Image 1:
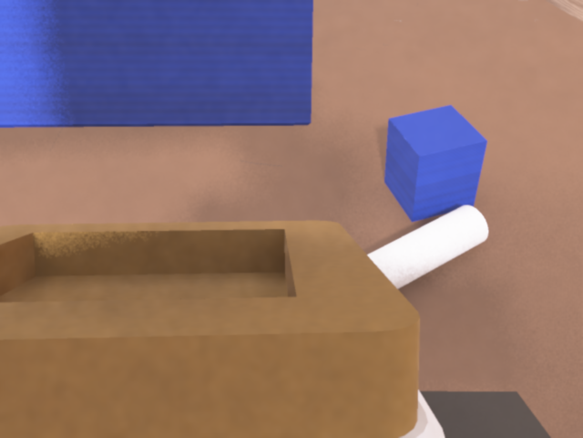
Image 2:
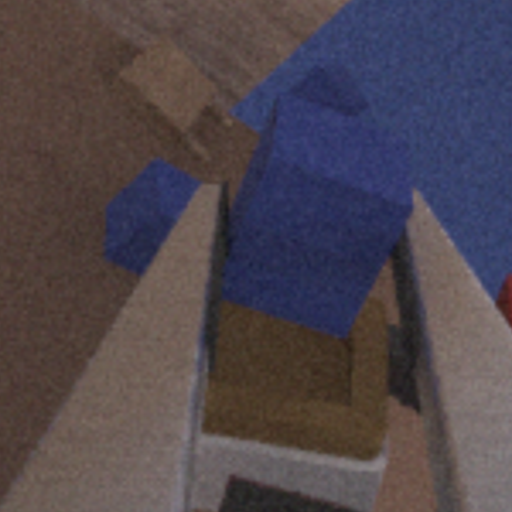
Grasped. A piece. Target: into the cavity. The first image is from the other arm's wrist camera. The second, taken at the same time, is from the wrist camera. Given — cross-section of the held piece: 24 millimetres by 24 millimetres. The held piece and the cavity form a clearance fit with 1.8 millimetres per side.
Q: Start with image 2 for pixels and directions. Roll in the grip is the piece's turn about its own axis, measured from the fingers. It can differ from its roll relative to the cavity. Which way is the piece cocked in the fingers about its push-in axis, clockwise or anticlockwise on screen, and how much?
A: clockwise, 2°

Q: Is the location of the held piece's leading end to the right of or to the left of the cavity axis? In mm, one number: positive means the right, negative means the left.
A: -2.0

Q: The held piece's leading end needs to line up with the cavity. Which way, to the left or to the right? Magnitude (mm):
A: right, 2.0 mm

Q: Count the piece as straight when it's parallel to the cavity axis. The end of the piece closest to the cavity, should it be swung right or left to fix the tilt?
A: It should be swung right.

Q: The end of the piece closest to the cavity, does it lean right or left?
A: It leans left.

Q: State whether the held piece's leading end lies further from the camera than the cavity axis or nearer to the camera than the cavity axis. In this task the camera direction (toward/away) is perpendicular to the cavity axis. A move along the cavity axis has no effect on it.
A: further

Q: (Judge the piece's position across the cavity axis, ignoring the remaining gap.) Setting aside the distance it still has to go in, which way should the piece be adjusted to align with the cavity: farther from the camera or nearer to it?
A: Nearer
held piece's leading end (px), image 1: [156, 103]
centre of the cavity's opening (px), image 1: [127, 255]
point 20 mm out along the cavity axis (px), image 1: [115, 11]
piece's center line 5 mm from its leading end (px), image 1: [152, 42]
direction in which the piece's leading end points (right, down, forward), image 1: [-0.01, 0.94, 0.33]
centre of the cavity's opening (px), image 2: [279, 343]
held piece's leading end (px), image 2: [282, 278]
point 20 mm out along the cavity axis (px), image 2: [298, 255]
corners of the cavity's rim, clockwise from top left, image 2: [216, 287], [354, 312], [351, 406], [194, 379]
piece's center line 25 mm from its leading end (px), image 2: [335, 163]
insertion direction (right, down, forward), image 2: [-0.18, 0.81, 0.56]
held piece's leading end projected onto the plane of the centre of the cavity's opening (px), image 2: [271, 333]
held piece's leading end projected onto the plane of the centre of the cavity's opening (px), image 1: [162, 250]

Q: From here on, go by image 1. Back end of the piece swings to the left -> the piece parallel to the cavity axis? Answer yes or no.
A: no

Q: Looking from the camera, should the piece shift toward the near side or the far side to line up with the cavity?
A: Near side
